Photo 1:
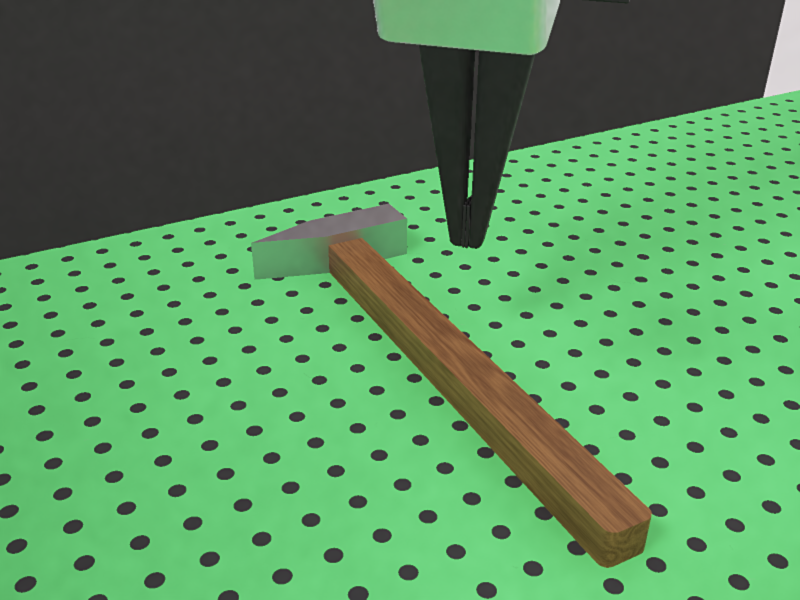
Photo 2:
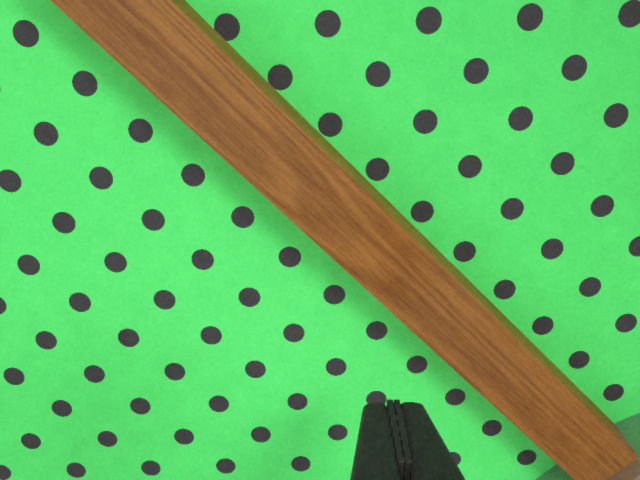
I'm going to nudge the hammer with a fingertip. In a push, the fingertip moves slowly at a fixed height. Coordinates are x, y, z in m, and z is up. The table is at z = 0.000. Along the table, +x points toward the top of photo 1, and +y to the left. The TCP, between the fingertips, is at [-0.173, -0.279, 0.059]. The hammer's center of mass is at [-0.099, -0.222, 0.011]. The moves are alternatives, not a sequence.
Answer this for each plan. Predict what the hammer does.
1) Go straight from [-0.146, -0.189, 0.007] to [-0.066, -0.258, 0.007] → It slides, and turns counterclockwise by about 60° (seen from above).
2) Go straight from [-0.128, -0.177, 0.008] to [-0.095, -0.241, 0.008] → It slides, and turns counterclockwise by about 30° (seen from above).
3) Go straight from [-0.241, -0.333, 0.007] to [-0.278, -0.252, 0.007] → It slides, and turns clockwise by about 20° (seen from above).
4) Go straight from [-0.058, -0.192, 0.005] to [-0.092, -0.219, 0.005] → It slides along with almost no turn.
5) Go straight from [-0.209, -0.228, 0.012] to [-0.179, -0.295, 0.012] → It slides, and turns counterclockwise by about 20° (seen from above).
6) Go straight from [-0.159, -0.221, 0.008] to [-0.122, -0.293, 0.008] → It slides, and turns counterclockwise by about 45° (seen from above).
